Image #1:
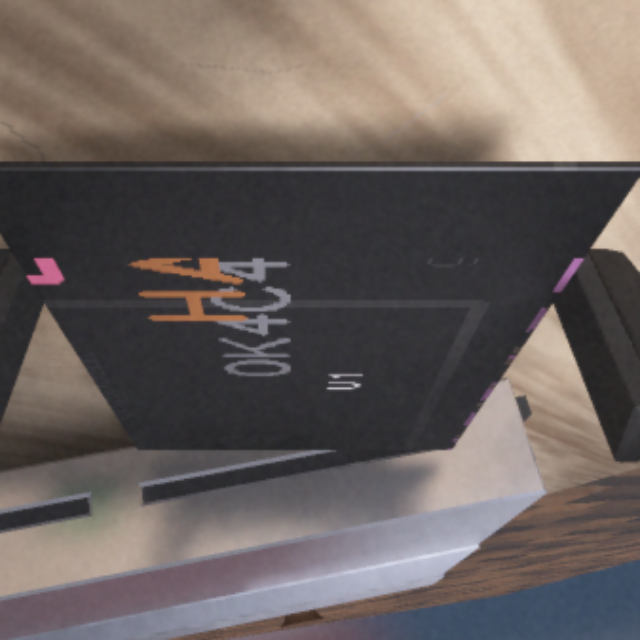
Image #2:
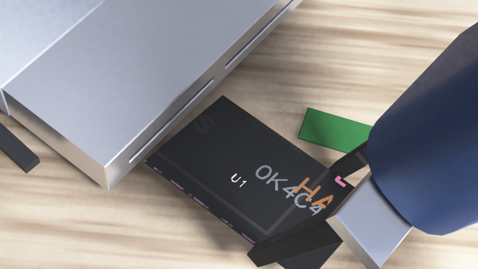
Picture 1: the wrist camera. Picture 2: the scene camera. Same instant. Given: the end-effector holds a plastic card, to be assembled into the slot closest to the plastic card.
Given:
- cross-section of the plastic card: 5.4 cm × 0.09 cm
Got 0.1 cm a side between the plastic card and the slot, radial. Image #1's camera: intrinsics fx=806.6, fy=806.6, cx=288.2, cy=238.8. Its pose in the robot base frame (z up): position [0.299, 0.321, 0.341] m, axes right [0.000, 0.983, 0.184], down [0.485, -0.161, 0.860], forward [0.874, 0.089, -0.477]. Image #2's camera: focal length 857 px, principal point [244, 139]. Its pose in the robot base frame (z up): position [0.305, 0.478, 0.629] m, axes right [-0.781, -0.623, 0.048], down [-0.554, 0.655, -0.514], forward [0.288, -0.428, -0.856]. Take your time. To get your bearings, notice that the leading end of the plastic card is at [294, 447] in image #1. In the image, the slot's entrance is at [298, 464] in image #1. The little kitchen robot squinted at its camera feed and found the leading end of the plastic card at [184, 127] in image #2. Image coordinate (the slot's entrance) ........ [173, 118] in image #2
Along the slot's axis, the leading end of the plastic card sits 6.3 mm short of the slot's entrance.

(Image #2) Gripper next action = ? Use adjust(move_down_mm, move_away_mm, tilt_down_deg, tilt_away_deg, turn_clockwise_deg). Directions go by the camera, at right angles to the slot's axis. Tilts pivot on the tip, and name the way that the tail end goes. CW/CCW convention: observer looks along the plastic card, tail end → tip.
adjust(-0.3, -1.6, 0, 0, -11)
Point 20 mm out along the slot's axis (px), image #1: [299, 433]
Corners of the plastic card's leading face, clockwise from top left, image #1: [146, 444], [443, 444], [443, 449], [145, 449]
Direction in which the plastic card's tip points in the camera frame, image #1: [0.00, 0.49, 0.87]
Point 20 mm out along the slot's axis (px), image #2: [207, 143]
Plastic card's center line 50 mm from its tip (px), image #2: [274, 191]
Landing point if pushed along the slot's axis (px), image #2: [173, 119]
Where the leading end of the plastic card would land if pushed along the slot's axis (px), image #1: [294, 456]
